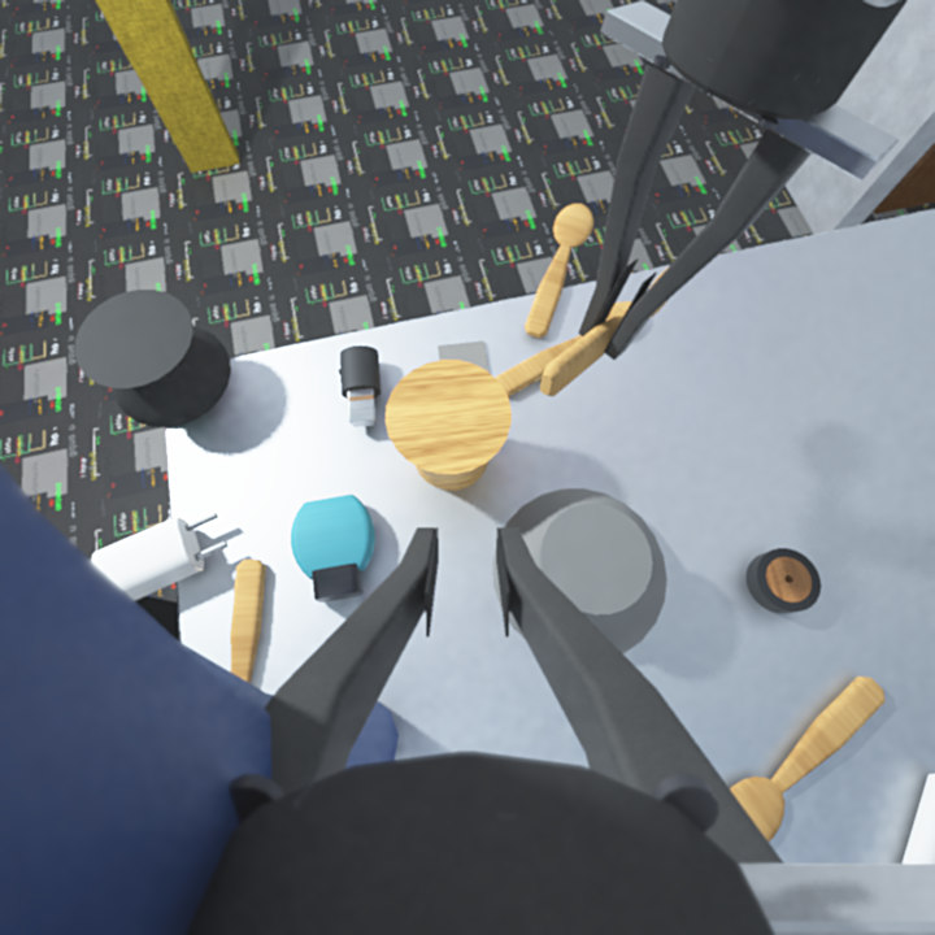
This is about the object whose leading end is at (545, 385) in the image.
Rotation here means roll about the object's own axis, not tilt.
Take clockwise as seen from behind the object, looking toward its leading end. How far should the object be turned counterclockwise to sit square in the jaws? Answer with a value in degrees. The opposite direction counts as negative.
11
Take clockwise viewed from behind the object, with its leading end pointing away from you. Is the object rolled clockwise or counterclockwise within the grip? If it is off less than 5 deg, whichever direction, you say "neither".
clockwise
